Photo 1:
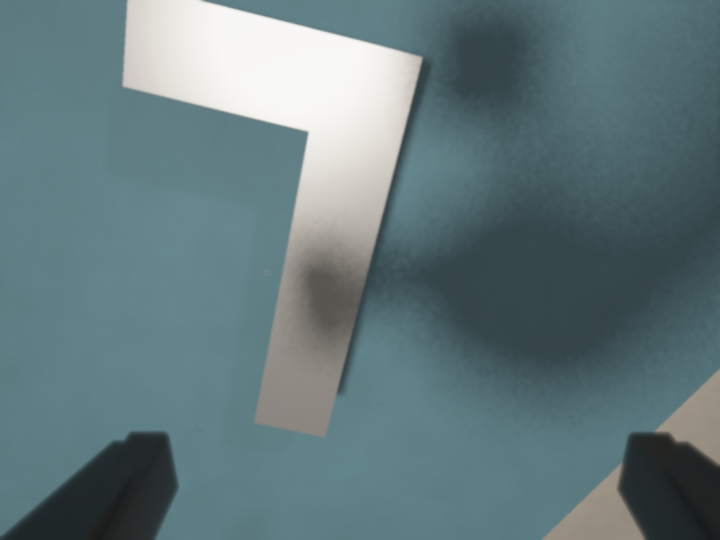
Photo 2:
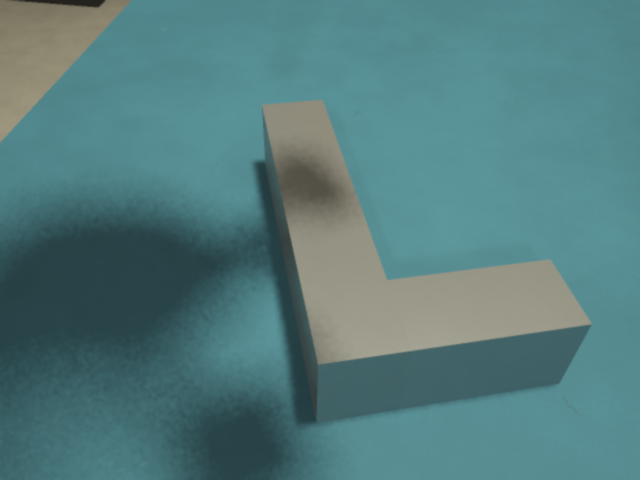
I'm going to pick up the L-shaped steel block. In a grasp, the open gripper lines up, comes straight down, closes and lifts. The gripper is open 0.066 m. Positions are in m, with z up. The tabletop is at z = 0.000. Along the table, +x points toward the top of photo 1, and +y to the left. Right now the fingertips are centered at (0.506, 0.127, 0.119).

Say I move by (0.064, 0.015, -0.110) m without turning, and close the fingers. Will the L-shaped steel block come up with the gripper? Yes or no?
No
